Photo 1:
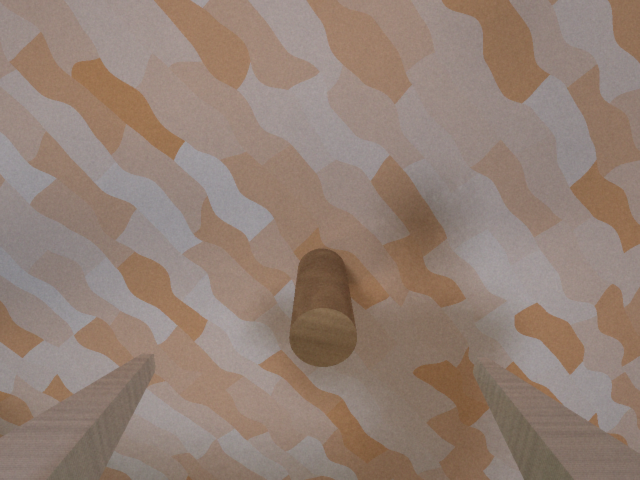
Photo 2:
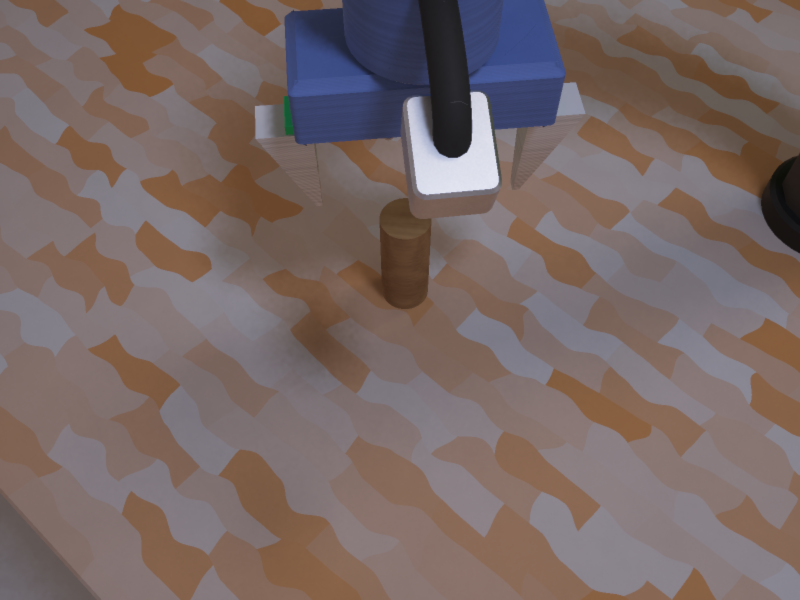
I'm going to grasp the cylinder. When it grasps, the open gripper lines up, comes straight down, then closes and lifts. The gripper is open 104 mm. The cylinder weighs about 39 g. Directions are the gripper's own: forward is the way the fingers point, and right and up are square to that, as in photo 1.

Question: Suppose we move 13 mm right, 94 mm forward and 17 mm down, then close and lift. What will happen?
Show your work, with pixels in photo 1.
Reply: Open fingertips: (246, 285) and (429, 287)
Their height above the table: 39 mm
Way in: clear.
The fingers overlap it by 42 mm from their tips.
Width at the pads: 34 mm
Once gripped, the pads press on it head-on.
Weight: about 39 g
Center of mass: (322, 298), 7 mm horizontally from the middle of where it's gripped
The pads can hold that.
Answer: It's held firmly, and lifts cleanly.

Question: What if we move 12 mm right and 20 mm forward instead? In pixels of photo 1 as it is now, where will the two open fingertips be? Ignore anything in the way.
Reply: (206, 328) and (484, 331)

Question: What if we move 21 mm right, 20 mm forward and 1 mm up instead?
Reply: (232, 327) and (510, 330)
